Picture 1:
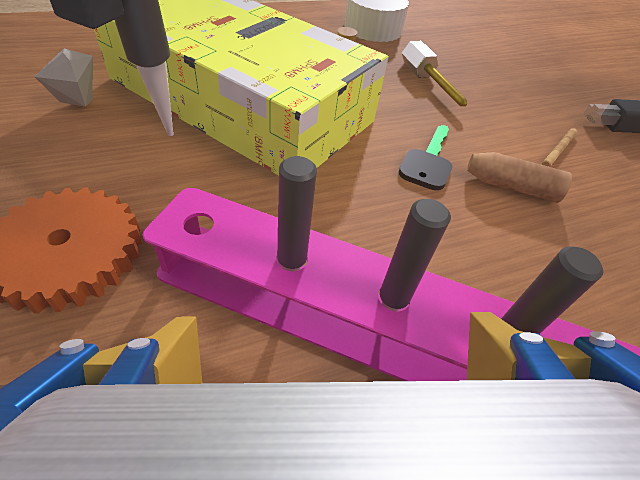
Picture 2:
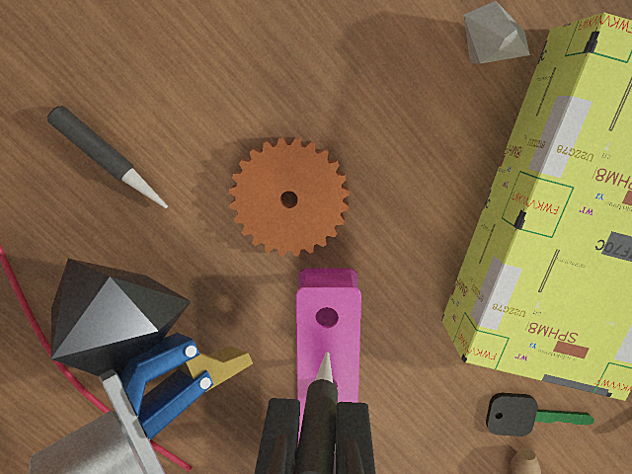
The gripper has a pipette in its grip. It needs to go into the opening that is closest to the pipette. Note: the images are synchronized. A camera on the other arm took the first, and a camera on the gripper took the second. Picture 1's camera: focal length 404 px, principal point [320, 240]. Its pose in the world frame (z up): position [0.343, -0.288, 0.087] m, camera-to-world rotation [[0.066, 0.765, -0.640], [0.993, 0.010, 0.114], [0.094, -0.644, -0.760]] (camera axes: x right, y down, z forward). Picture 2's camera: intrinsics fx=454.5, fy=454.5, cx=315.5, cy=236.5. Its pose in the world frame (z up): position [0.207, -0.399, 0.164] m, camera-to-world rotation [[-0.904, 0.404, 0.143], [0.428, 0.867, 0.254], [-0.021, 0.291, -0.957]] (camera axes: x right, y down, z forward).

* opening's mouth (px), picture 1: [198, 223]
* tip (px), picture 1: [170, 134]
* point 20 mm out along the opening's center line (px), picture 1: [189, 179]
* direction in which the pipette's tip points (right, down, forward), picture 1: [-0.07, 0.60, 0.80]
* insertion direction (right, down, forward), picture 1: [-0.09, 0.64, 0.76]
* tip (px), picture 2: [327, 353]
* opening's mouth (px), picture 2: [326, 317]
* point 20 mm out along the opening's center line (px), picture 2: [327, 340]
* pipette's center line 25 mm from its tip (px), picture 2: [322, 395]
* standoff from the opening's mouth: 35 mm
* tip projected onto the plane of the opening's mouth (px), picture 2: [326, 310]
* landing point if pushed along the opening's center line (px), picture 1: [189, 220]
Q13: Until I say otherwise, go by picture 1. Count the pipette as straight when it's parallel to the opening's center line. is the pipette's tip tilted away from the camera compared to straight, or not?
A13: yes
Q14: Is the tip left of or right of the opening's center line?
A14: left
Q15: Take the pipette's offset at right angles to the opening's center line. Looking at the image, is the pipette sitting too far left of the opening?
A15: Yes
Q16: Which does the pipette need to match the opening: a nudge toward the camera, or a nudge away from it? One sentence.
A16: It needs a nudge toward the camera.
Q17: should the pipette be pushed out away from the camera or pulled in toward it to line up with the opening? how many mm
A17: pulled in toward the camera, 2 mm
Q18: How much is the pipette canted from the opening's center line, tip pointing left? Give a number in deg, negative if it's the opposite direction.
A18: -2
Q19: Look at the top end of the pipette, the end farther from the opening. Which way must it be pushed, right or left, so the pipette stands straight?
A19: Right
